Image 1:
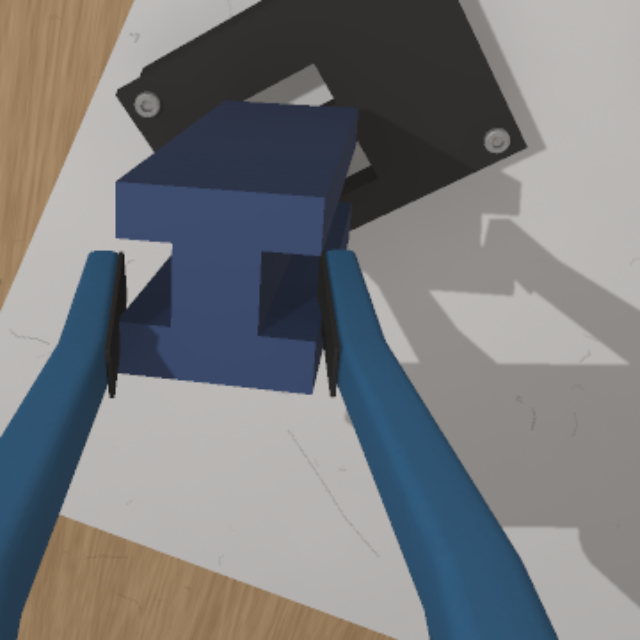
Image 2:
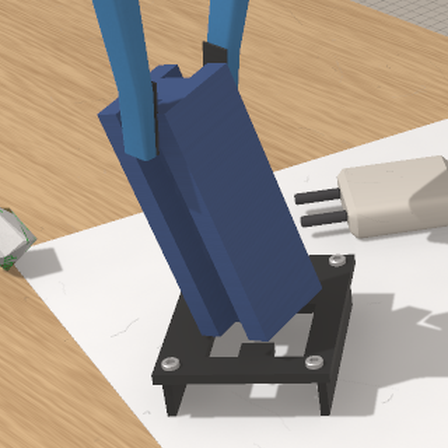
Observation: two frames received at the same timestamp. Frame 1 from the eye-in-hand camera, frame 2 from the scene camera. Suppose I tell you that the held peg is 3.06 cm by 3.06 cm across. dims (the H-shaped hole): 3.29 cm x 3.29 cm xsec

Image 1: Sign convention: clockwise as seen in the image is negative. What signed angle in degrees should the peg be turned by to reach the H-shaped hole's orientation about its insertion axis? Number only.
30.8
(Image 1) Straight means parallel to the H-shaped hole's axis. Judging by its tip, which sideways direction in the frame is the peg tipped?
Right
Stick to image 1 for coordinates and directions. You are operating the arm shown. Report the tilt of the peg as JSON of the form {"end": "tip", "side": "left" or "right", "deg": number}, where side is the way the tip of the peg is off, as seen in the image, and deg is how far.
{"end": "tip", "side": "right", "deg": 7.5}
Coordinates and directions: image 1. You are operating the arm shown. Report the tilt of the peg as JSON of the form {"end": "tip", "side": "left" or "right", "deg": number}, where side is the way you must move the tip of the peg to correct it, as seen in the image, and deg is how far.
{"end": "tip", "side": "left", "deg": 7.5}
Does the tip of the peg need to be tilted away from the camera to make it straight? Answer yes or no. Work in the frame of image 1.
no
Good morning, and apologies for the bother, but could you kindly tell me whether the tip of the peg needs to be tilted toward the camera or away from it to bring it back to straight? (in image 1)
Toward
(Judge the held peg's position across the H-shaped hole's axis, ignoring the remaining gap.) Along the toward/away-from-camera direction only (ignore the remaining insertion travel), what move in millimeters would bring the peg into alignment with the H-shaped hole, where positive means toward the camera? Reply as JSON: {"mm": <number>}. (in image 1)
{"mm": 0.8}
